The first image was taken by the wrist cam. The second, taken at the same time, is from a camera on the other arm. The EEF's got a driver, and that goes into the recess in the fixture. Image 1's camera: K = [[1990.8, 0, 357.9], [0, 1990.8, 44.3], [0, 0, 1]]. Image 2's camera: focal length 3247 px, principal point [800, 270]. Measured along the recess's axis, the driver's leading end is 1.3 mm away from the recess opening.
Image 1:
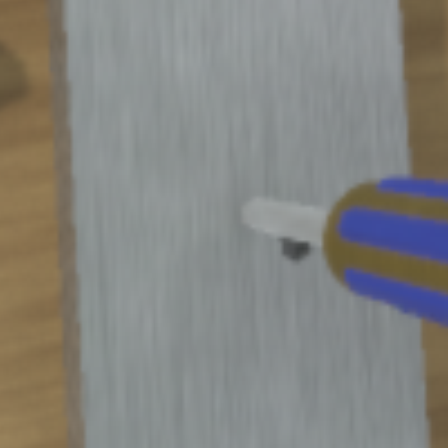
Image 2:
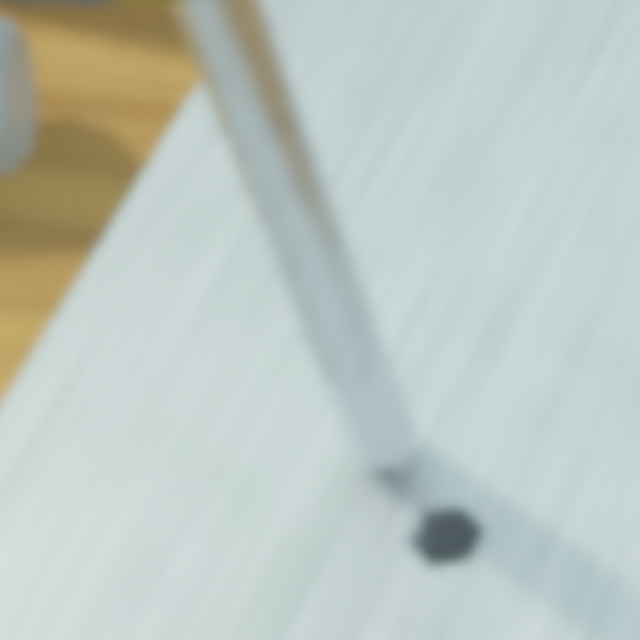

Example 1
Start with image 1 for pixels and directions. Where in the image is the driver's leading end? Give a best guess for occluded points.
[256, 213]
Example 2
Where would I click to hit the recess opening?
[296, 244]
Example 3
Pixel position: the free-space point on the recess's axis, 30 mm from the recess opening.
[373, 235]
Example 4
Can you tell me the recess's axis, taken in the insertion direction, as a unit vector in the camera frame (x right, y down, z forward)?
[-0.36, 0.13, 0.92]
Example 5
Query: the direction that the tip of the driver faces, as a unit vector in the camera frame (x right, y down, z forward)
[-0.32, 0.02, 0.95]
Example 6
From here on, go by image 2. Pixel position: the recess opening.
[445, 536]
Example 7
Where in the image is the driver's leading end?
[383, 443]
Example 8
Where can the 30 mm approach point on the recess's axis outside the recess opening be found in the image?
[391, 219]
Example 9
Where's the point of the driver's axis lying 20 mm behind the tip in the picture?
[315, 262]
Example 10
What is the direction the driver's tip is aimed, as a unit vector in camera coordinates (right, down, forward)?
[0.09, 0.57, 0.82]
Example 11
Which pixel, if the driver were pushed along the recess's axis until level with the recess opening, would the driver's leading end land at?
[386, 456]
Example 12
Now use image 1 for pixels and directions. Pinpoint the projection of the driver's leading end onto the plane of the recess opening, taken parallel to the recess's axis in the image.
[253, 214]
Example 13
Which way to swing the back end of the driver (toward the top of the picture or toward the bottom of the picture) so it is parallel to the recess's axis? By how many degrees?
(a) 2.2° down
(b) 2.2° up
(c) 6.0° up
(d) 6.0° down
c
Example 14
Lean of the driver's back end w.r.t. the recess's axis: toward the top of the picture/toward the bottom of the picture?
down
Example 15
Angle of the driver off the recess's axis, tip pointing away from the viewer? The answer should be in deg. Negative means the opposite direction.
+3.2
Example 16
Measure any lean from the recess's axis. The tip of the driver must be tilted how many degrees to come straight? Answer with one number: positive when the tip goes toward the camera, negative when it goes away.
+3.2°
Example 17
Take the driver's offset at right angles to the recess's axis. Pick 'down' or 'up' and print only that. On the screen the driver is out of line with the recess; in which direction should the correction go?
down
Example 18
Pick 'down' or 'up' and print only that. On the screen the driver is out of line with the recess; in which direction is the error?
up
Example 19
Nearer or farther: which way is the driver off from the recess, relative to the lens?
Nearer
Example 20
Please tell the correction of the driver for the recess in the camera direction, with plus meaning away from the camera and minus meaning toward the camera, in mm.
+5.6 mm
